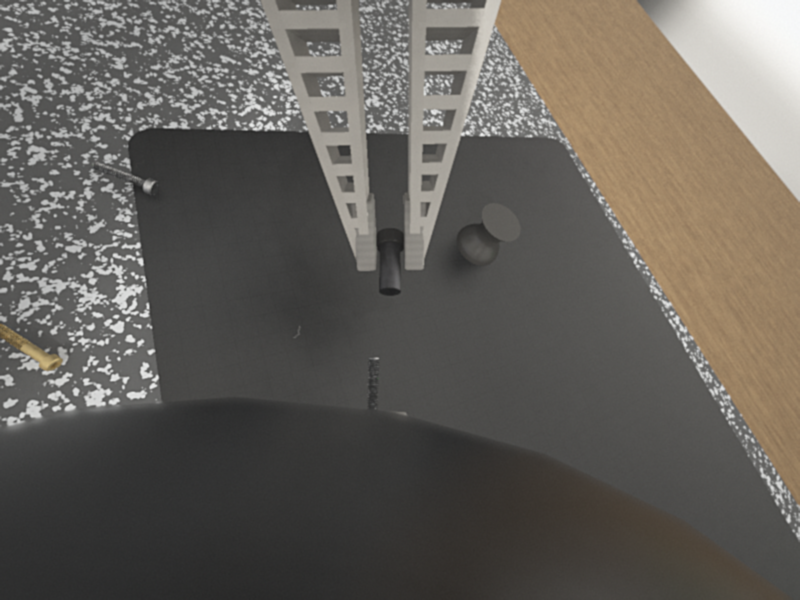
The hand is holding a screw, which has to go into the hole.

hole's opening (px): [389, 291]
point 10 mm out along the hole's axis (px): [389, 317]
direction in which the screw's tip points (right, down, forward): [0.00, -0.95, 0.31]
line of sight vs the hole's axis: 66.9°
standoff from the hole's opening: 24 mm
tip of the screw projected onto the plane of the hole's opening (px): [375, 291]
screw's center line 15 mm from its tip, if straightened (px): [372, 404]
